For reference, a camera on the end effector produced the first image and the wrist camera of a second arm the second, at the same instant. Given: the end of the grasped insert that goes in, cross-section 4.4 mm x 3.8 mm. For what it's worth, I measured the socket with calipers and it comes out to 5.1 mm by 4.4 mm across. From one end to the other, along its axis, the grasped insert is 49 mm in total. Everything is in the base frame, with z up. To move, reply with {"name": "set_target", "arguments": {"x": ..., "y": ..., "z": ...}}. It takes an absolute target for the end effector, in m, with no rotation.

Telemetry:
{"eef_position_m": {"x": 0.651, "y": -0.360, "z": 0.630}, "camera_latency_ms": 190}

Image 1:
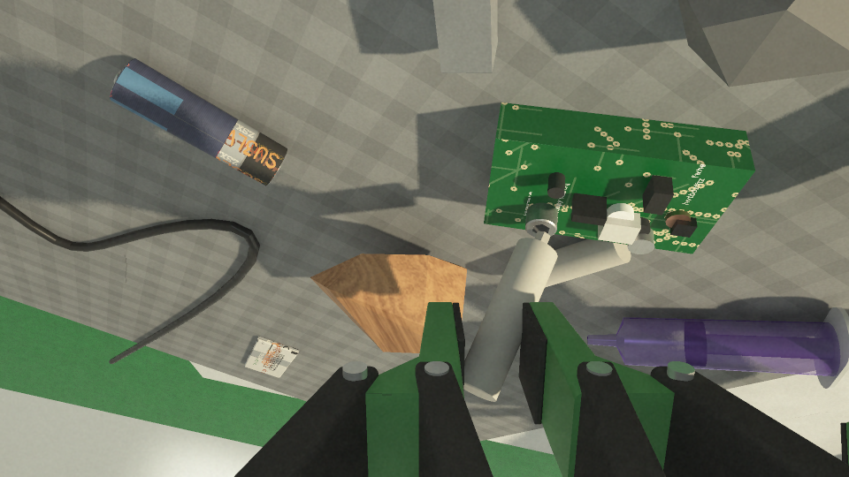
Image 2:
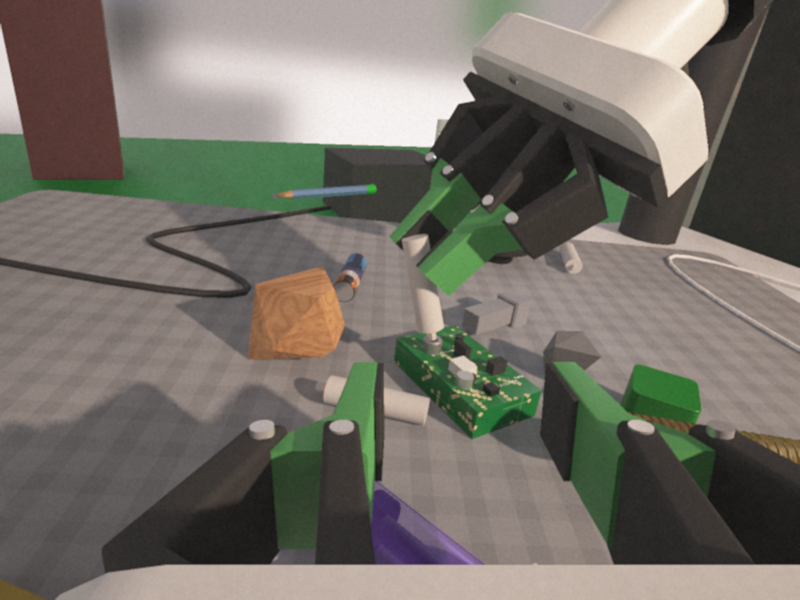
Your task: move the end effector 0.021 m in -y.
{"name": "set_target", "arguments": {"x": 0.651, "y": -0.381, "z": 0.630}}
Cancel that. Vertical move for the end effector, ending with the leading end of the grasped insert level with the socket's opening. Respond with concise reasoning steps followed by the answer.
Now at {"x": 0.651, "y": -0.360, "z": 0.630}
Move by {"x": 0.000, "y": 0.000, "z": -0.001}
x: 0.651 + 0.000 = 0.651
y: -0.360 + 0.000 = -0.360
z: 0.630 - 0.001 = 0.629
So: {"name": "set_target", "arguments": {"x": 0.651, "y": -0.360, "z": 0.629}}
